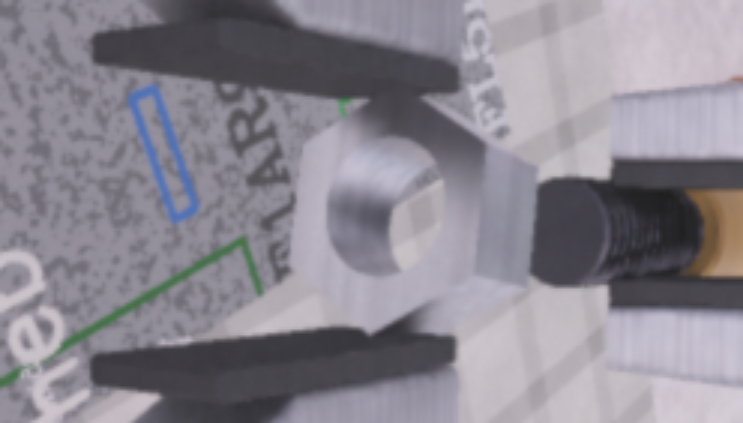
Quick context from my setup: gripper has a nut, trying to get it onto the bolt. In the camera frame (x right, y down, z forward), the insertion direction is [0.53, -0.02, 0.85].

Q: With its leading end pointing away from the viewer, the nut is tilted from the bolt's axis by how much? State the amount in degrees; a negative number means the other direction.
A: 5.3

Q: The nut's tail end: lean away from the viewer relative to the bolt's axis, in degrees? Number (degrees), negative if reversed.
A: -5.3

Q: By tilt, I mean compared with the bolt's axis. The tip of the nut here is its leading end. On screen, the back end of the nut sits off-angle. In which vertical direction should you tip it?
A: Down

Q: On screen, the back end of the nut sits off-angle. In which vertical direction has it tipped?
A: Up

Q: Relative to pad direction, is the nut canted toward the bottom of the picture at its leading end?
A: Yes

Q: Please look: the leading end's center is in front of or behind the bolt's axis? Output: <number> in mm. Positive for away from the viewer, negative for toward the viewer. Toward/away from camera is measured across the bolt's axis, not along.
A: 5

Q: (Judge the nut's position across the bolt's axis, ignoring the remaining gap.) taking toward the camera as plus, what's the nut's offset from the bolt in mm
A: -5 mm

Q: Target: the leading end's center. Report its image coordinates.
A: x=444, y=225

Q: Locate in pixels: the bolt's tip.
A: x=558, y=232

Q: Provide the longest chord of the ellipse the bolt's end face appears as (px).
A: 111

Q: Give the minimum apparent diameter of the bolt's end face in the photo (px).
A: 96

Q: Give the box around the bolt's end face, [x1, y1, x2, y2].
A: [512, 177, 607, 288]

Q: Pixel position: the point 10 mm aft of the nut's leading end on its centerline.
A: x=385, y=206

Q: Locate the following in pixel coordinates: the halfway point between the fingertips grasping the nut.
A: x=397, y=213

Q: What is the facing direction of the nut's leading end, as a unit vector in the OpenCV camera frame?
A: [0.44, 0.15, 0.89]

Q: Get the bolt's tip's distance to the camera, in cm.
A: 11.2 cm

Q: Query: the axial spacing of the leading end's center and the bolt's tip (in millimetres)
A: 13

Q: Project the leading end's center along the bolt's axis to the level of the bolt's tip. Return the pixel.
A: x=519, y=225

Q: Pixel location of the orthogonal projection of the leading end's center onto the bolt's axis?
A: x=485, y=233

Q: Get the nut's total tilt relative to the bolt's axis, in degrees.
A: 10.7
